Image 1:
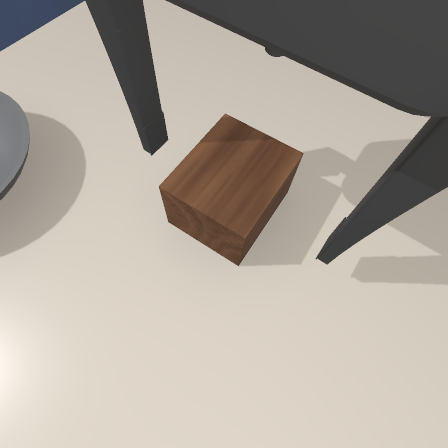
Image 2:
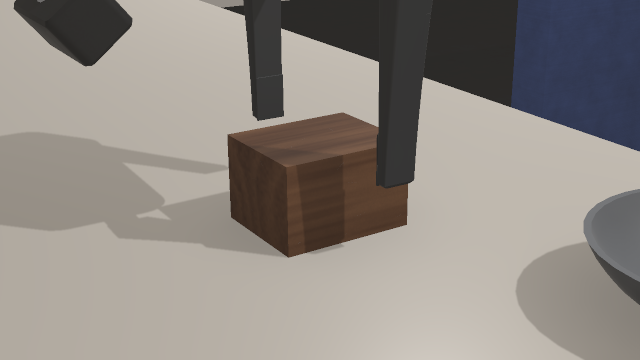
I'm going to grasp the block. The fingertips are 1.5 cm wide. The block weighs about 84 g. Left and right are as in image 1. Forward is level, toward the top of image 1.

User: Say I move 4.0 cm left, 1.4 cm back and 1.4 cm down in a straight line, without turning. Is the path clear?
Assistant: Yes
